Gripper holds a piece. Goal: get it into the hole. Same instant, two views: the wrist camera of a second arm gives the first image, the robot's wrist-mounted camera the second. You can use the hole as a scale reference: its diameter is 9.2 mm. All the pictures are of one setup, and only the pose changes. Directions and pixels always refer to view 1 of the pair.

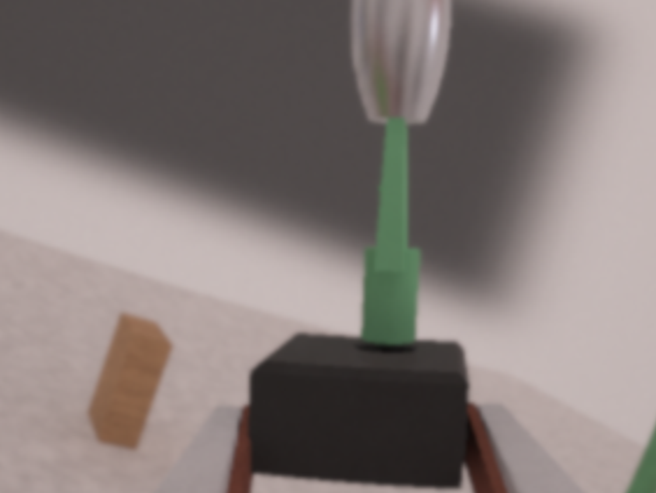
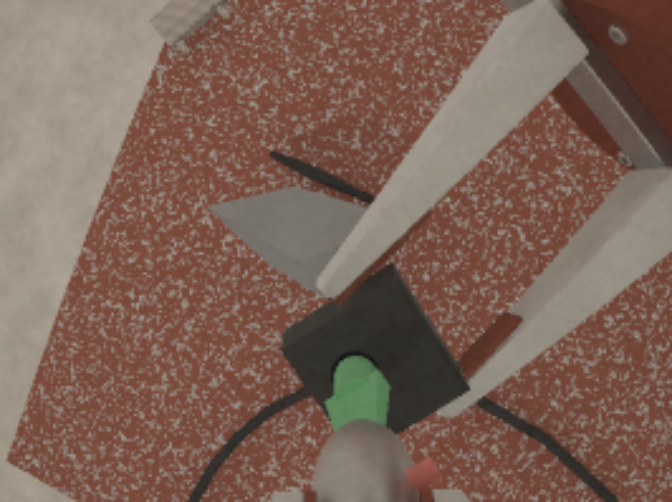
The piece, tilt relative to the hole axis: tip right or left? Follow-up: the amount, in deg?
0°
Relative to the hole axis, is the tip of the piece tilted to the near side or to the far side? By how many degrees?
0°

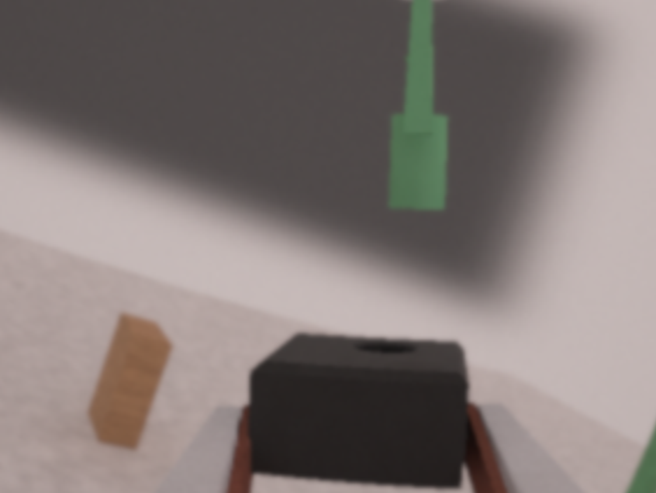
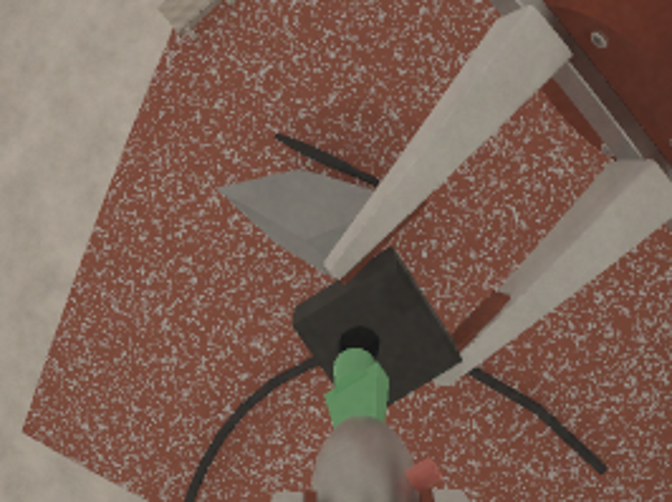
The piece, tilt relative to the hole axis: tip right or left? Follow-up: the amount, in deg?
0°
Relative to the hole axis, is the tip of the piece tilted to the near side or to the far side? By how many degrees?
0°

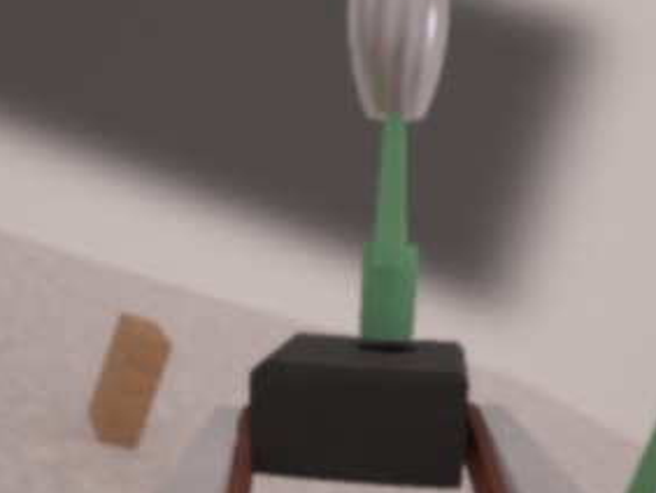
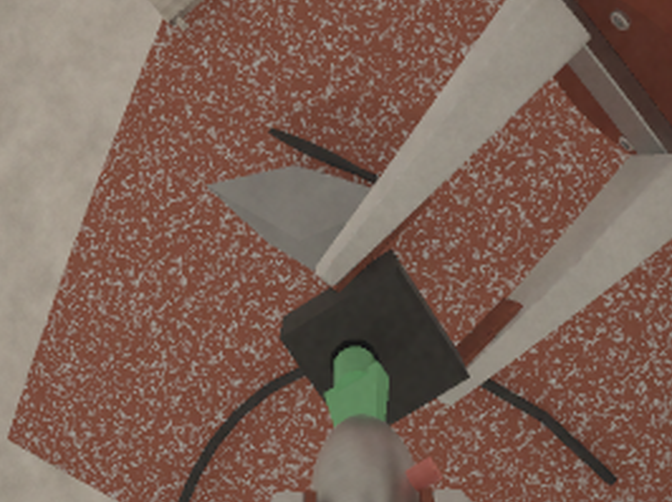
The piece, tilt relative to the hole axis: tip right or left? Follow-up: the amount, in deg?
0°
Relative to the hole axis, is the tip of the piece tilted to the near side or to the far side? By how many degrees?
0°
